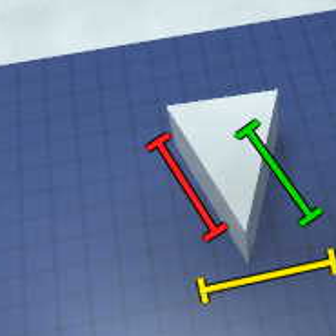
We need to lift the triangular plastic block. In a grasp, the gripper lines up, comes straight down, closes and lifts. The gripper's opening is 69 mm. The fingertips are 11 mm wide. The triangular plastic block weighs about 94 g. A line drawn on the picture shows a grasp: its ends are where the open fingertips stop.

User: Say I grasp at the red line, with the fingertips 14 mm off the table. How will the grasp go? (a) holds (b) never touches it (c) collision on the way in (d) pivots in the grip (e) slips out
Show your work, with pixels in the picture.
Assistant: Open fingertips: [158, 141] and [215, 232]
Way in: clear.
Between the pads: nothing. They close 3 mm to the side of it.
Answer: b
